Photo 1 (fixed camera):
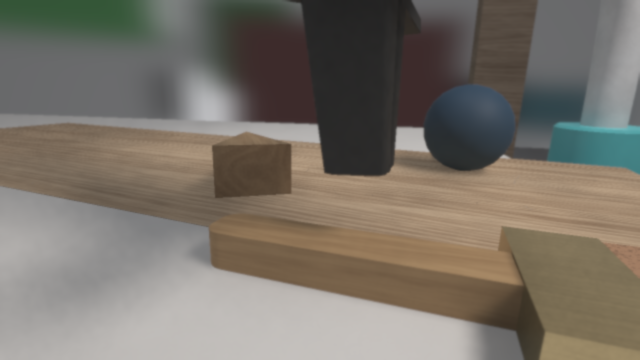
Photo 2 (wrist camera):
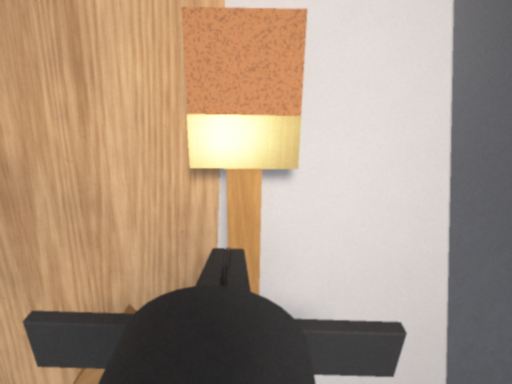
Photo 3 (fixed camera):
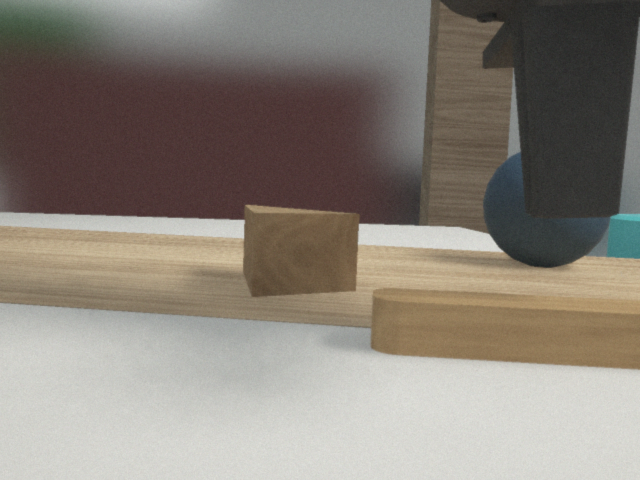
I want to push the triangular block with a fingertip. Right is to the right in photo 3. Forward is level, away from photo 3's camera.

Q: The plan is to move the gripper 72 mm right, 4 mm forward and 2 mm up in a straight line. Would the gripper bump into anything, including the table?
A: No.
